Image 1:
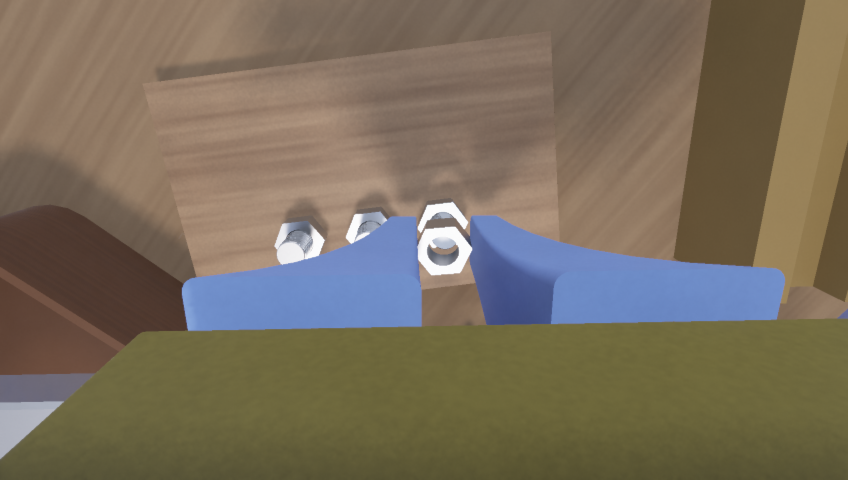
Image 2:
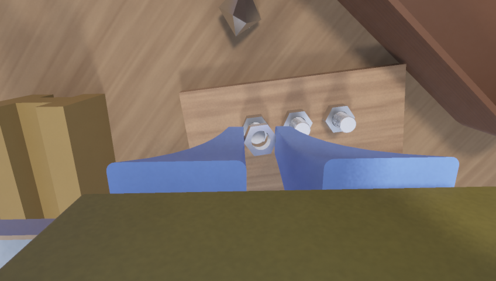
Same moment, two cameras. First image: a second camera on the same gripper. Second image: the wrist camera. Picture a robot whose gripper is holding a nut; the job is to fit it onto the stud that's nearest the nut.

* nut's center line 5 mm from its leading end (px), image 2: (260, 139)
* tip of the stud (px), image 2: (256, 136)
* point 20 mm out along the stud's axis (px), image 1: (450, 260)
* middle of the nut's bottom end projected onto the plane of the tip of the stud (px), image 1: (442, 236)
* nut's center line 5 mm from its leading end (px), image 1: (443, 248)

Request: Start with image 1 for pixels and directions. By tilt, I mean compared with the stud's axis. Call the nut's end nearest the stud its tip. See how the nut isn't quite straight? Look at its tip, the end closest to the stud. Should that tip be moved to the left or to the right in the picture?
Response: Left
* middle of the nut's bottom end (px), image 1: (443, 240)
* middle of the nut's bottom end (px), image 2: (258, 137)
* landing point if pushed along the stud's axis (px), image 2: (258, 135)
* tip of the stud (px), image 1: (445, 236)

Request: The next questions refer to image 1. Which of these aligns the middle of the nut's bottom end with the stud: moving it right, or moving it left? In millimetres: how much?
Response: right, 0.6 mm

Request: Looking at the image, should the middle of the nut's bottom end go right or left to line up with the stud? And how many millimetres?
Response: right, 0.6 mm
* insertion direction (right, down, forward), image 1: [-0.03, -0.30, 0.95]

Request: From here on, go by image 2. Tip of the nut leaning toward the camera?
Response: No

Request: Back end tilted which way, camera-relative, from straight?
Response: Toward the camera.
